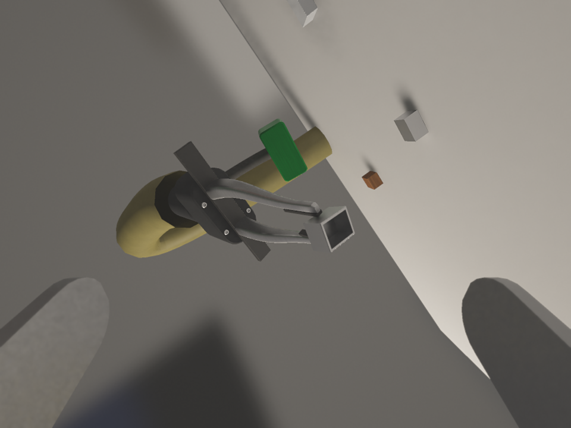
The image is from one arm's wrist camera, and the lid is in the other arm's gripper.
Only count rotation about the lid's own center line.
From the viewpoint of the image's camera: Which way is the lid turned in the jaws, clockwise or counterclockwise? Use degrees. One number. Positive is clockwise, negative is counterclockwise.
17

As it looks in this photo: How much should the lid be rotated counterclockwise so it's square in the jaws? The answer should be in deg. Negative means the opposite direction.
17

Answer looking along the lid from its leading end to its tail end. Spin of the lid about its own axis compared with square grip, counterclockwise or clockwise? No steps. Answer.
Clockwise

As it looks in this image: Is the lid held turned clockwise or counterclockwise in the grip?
Clockwise
